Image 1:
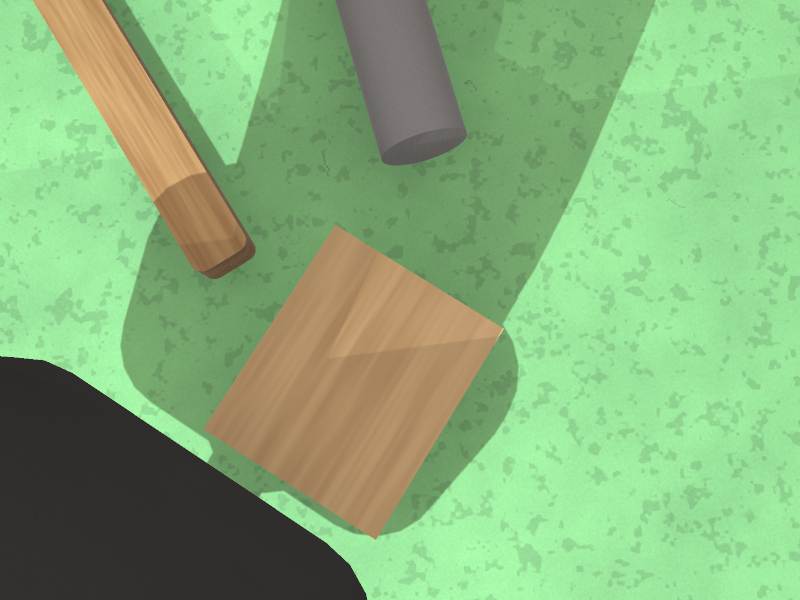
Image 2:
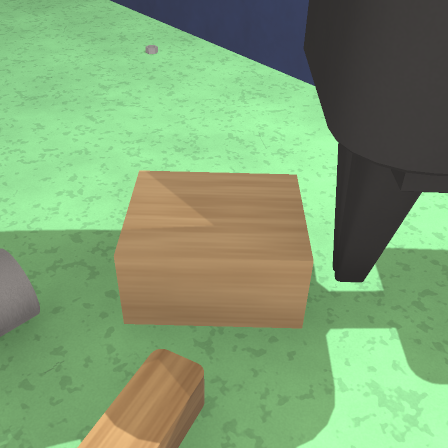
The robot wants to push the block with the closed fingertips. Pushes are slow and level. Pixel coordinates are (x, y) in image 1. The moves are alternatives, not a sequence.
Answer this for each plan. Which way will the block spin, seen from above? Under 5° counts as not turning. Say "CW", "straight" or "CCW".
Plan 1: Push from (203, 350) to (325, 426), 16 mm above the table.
CCW
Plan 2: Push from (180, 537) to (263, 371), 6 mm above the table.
CW
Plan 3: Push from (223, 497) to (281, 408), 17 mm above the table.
CW
